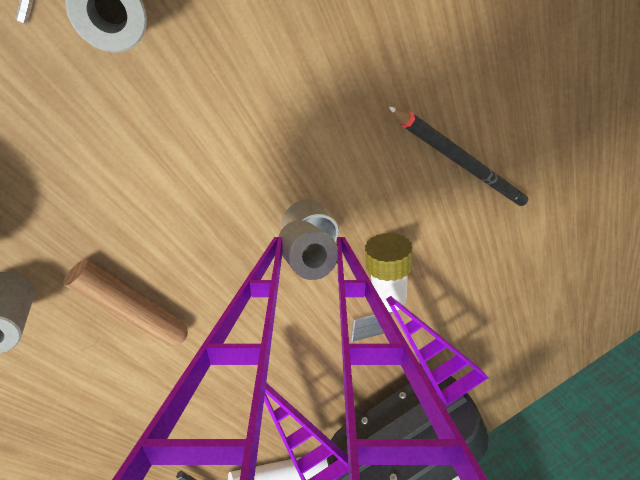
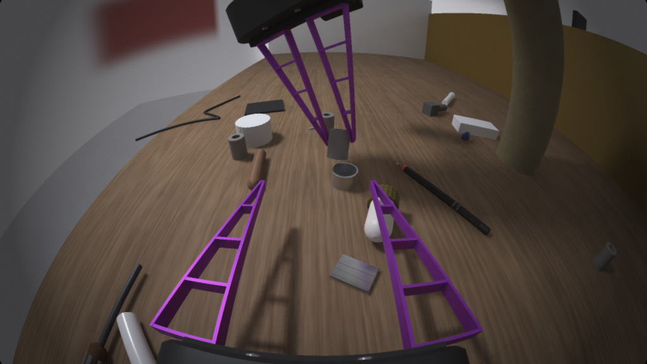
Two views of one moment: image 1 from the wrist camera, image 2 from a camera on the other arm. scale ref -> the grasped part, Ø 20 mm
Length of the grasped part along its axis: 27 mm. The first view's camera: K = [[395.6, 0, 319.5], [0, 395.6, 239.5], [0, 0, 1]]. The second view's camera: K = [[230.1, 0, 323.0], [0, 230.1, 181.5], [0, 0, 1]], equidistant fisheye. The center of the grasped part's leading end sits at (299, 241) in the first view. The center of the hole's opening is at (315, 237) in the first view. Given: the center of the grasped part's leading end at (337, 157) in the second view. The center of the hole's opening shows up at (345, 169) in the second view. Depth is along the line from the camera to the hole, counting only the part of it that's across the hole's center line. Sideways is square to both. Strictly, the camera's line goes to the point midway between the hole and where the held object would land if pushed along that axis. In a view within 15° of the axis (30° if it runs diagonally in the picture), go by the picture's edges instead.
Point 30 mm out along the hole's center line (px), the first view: (340, 273)
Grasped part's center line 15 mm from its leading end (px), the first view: (307, 249)
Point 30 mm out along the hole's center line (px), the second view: (347, 141)
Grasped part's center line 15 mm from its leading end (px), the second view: (338, 142)
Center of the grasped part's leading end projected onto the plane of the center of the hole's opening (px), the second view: (336, 164)
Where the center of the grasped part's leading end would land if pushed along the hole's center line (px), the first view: (294, 233)
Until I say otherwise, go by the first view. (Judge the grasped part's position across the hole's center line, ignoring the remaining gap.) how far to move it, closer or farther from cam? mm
farther, 8.8 mm
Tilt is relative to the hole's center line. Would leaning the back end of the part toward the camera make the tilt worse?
Yes
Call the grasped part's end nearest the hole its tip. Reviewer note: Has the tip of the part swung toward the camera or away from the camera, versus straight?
The tip has swung 20.6° away from the camera.
